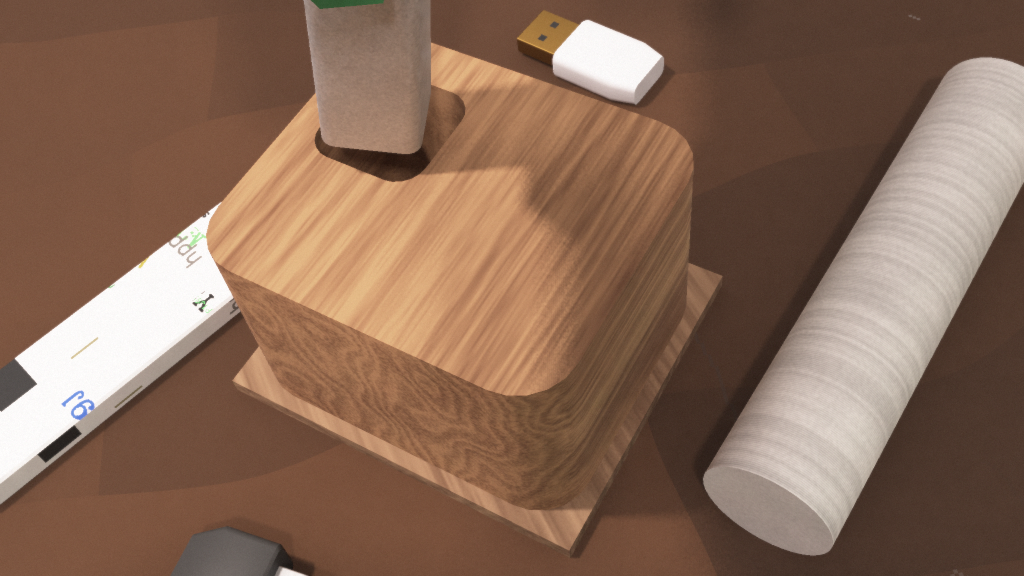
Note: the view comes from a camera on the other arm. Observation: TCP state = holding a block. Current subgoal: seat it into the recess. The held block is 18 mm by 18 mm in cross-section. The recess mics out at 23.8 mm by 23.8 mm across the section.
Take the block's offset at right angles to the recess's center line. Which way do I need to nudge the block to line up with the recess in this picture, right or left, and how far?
Right, 1.7 mm
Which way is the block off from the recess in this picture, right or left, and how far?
Left, 1.7 mm
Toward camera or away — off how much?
3.5 mm toward the camera.
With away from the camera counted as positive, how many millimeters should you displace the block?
3.5 mm
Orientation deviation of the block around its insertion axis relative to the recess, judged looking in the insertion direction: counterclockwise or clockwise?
counterclockwise
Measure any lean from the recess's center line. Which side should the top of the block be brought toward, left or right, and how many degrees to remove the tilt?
Left, 8°
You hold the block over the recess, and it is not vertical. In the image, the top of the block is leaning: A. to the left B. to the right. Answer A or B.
B
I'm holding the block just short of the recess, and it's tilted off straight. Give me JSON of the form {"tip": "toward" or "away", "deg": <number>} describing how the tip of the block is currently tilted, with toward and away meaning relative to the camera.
{"tip": "away", "deg": 4}
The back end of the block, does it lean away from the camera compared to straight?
No
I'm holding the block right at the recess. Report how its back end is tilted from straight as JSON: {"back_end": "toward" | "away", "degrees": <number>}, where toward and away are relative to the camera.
{"back_end": "toward", "degrees": 4}
